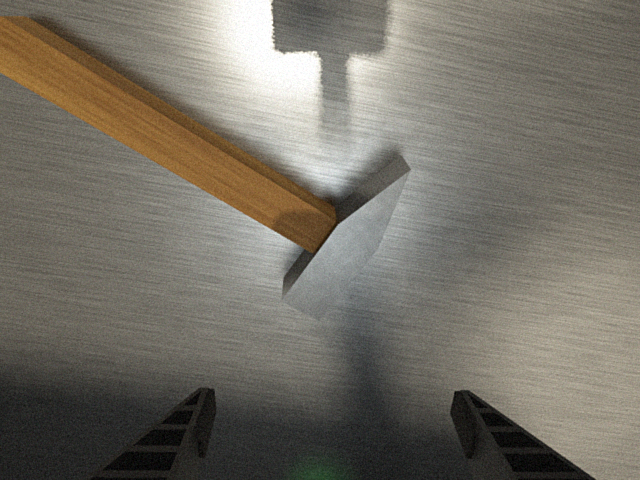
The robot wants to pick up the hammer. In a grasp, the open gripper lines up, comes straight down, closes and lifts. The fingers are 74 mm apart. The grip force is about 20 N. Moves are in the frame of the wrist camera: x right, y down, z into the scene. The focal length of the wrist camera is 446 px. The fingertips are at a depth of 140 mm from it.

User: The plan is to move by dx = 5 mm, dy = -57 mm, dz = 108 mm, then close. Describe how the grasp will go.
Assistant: A finger hits the hammer on the way in.

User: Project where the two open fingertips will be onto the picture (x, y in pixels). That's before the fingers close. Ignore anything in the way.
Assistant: (270, 226) and (403, 229)

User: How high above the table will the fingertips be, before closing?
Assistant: 13 mm

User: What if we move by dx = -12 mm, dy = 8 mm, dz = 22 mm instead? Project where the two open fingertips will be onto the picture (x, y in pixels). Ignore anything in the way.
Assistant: (197, 399) and (401, 401)
